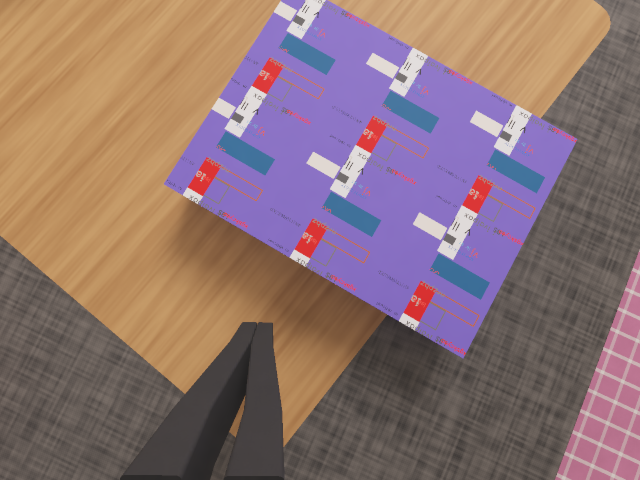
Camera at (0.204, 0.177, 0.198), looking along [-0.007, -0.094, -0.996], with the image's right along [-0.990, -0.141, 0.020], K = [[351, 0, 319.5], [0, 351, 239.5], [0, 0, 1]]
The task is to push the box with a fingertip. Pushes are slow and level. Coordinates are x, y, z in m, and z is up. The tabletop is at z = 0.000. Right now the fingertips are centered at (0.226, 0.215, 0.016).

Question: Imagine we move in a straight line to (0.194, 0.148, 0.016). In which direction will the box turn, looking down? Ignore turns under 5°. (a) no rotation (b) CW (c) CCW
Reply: a
